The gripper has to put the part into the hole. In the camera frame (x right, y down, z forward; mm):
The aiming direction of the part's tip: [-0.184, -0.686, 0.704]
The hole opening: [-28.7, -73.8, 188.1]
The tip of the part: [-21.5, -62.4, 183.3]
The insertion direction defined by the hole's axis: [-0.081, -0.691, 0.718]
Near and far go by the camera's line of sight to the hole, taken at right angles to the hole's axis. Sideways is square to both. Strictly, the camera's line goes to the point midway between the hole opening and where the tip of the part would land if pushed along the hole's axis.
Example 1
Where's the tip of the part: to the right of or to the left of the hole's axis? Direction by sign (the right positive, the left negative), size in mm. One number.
7

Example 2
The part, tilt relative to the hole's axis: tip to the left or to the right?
left

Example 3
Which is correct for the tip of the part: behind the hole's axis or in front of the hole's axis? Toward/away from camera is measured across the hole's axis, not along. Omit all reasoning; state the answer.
behind
